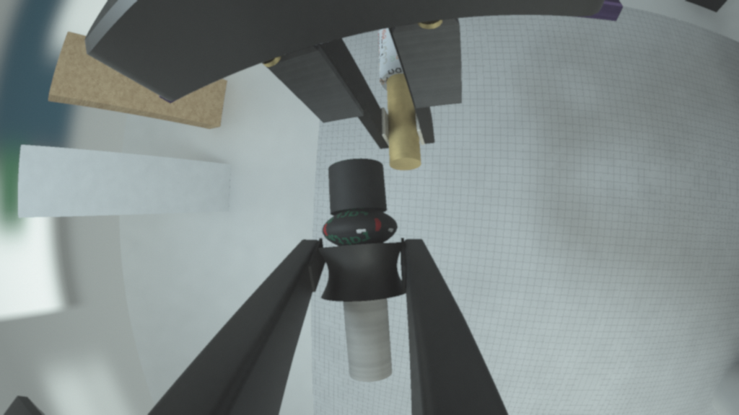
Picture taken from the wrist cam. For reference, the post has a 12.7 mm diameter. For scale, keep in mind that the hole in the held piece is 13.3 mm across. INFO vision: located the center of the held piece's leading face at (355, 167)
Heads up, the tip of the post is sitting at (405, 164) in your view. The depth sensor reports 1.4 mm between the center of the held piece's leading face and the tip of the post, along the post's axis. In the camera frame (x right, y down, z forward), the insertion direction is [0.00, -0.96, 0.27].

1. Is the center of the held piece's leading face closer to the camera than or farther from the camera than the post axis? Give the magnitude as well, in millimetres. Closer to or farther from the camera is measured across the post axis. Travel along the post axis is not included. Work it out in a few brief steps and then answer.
Leading end at (355, 167), post at (405, 164)
Gap along the axis ≈ 1.4 mm
Pushed straight on, it lands at (355, 163)
Its miss has a component of 1.1 px closer to the camera
Scale that way ≈ 1.0 px/mm
Offset = 1.1 / 1.0 = 1.1 mm
=> Closer, 1.1 mm
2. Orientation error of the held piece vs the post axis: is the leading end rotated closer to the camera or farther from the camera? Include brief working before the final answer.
If it were straight, the held piece would be seen about 67° from end-on
It's seen about 73° from end-on
Its rear end leans 73 - 67 = 6° farther from the camera, so its leading end points closer to the camera
=> Closer
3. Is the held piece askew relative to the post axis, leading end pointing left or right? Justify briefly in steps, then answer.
Leading end at (355, 167)
50 mm back along its center line: (364, 296)
If it were straight, that would be at (353, 298)
The difference has a component of 9.8 px right
At about 2.73 px/mm, that's 9.8 / 2.73 = 3.6 mm
Its rear end leans asin(3.6 / 50) = 4° that way, so its leading end points left
=> Left
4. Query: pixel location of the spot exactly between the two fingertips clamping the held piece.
(361, 250)
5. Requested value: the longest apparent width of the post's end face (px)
32 px
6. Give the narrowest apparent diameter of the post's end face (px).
13 px
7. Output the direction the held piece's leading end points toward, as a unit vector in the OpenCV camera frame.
[-0.07, -0.98, 0.18]
